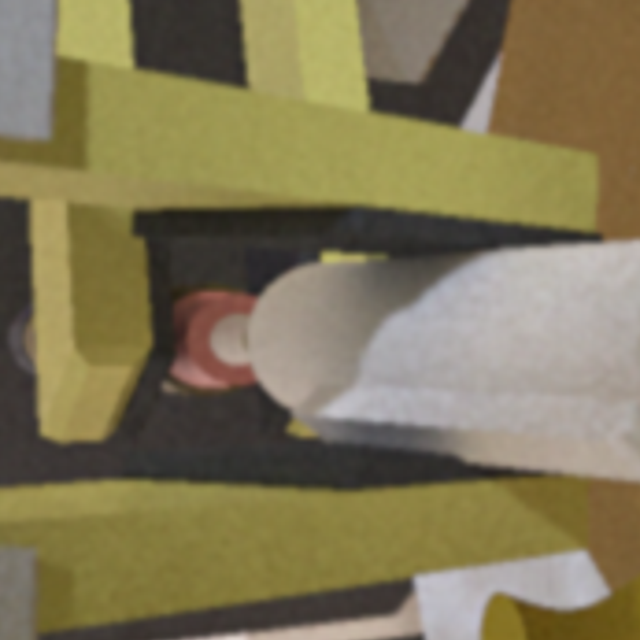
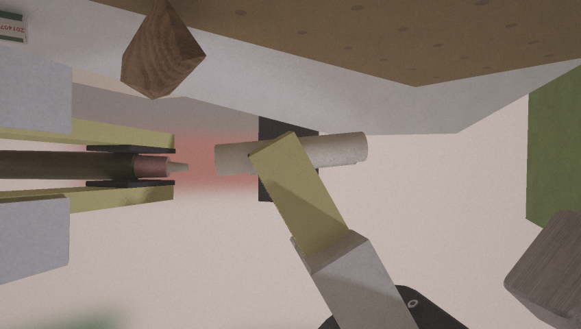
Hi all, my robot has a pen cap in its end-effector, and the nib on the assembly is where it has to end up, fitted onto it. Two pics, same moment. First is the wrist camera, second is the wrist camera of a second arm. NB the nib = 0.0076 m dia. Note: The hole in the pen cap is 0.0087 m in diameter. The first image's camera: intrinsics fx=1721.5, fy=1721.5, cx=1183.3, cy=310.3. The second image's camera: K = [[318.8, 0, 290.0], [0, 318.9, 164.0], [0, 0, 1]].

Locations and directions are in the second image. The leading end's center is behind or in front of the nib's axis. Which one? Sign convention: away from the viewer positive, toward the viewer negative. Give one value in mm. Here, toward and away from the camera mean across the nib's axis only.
0.0
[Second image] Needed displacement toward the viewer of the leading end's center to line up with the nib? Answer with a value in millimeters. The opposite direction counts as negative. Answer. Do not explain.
0.0
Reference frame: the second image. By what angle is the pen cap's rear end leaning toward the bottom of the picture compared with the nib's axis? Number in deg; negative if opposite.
-6.6
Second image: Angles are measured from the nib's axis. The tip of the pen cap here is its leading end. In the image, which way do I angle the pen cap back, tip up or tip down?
Tip up
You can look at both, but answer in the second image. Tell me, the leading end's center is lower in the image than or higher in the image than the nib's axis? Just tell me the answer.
higher
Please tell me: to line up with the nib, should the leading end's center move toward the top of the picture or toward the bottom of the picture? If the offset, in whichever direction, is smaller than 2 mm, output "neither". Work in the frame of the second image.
down
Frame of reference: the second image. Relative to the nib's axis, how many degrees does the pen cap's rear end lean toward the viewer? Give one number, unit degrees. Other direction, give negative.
-0.1
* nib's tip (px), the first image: [258, 339]
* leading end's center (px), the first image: [328, 339]
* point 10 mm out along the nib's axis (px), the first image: [293, 340]
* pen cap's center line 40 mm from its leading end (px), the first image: [620, 341]
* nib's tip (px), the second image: [188, 167]
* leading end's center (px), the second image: [216, 160]
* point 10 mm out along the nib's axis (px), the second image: [218, 167]
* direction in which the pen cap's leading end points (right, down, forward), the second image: [-0.99, 0.10, -0.13]
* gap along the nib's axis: 9.2 mm
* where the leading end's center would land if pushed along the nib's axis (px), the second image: [188, 160]
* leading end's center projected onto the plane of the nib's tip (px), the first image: [294, 339]
